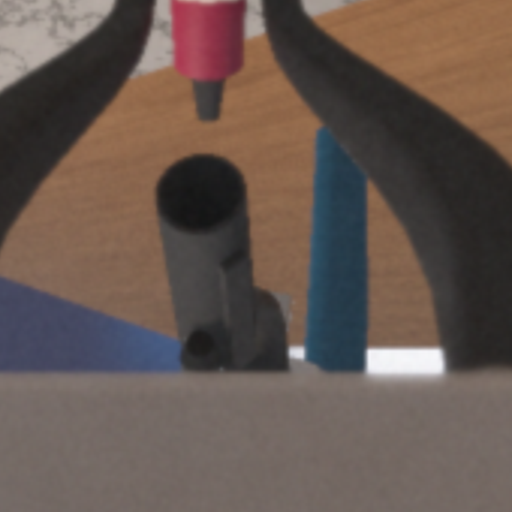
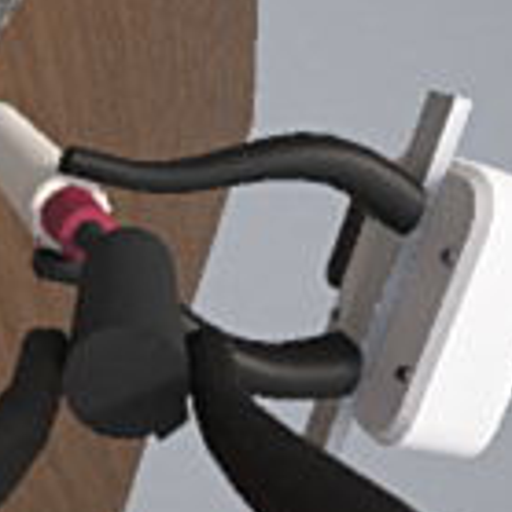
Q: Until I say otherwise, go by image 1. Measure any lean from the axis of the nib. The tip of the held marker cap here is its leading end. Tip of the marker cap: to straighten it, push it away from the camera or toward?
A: Away
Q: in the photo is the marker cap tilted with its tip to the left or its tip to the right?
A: left
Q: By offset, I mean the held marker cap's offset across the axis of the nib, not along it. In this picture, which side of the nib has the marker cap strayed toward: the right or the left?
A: It has strayed toward the left.
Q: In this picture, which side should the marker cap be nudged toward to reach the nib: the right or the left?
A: It should be nudged toward the right.
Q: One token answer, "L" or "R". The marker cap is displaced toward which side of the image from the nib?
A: L
